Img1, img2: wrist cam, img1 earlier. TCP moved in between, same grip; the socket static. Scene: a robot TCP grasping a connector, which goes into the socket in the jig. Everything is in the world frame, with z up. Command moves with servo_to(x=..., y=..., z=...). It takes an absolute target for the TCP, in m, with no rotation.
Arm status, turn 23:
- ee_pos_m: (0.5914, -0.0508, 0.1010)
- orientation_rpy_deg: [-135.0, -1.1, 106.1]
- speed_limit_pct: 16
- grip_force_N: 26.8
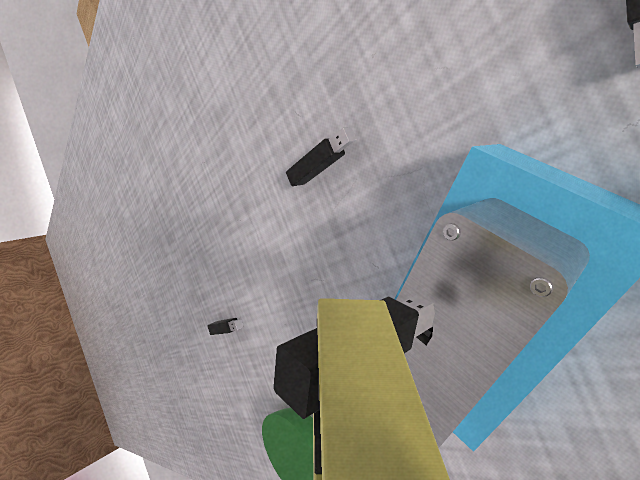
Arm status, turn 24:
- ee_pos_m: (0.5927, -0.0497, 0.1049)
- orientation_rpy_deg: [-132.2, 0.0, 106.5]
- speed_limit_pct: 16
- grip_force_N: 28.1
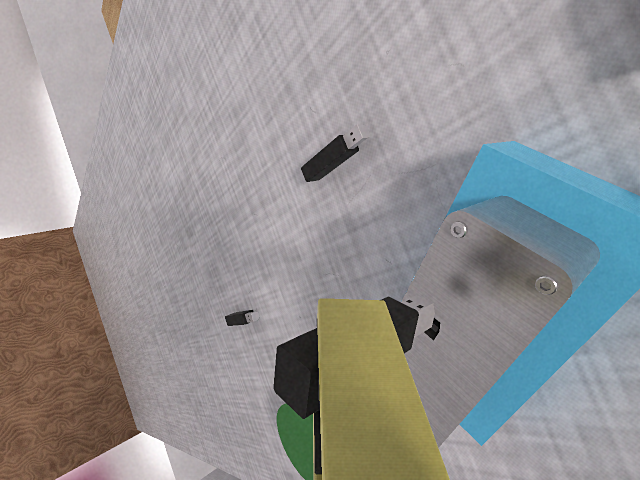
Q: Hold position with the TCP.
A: servo_to(x=0.5927, y=-0.0497, z=0.1049)
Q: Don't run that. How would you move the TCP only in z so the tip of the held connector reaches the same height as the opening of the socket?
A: servo_to(x=0.5927, y=-0.0497, z=0.0933)
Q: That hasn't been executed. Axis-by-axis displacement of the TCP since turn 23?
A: (0.0013, 0.0011, 0.0039)
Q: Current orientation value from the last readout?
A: [-132.2, 0.0, 106.5]
